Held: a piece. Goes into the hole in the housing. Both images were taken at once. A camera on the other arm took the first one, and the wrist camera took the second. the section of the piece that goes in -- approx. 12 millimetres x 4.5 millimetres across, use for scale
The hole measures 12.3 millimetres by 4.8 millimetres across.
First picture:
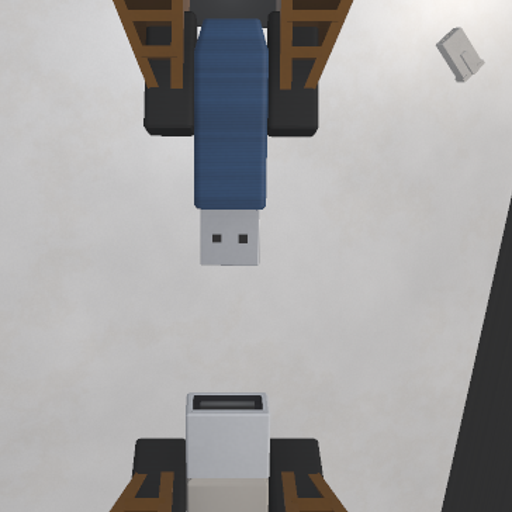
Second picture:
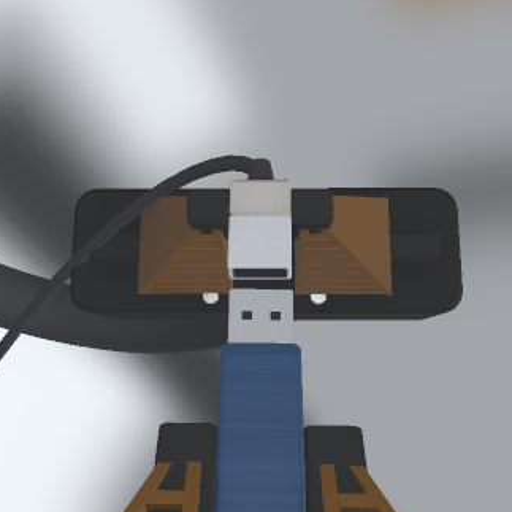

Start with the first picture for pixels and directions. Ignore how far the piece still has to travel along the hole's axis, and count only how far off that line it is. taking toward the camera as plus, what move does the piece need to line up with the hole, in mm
+26.2 mm
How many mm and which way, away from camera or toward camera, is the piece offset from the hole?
26.2 mm away from the camera.
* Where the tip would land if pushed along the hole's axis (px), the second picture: (261, 219)
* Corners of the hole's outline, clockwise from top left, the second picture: (232, 268), (286, 268), (286, 277), (233, 277)
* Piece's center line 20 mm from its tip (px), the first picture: (230, 167)
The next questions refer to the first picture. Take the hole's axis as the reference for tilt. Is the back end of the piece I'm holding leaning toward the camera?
No.
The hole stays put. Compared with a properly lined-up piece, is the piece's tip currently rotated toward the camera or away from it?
The tip is rotated 7° toward the camera.
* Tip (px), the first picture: (229, 263)
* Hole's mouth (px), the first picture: (227, 402)
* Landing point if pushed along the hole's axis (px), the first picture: (229, 333)
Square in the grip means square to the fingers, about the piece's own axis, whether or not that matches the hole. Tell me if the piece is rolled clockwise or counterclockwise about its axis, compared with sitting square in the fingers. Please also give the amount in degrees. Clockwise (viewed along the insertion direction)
0 deg
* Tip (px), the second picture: (261, 294)
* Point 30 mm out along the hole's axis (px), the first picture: (228, 242)
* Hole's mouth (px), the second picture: (259, 273)
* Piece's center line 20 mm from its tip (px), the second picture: (260, 395)
